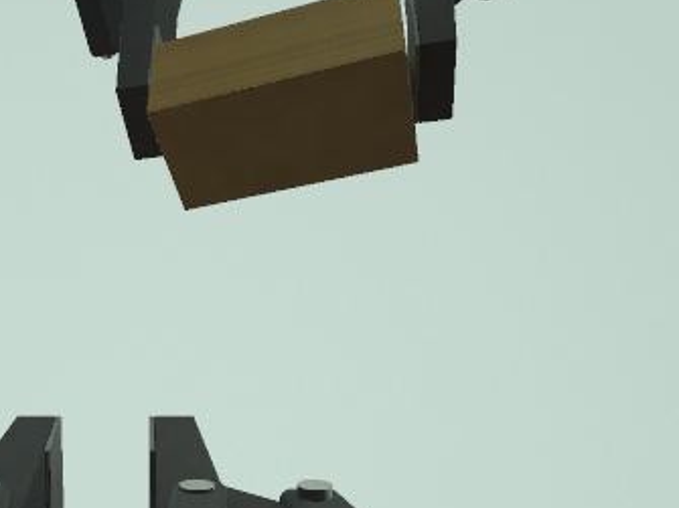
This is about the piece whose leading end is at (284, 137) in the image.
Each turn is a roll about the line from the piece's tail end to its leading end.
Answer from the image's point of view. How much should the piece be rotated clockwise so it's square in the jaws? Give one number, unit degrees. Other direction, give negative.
7
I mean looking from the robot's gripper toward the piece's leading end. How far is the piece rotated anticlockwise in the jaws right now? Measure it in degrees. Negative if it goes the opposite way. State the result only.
-7
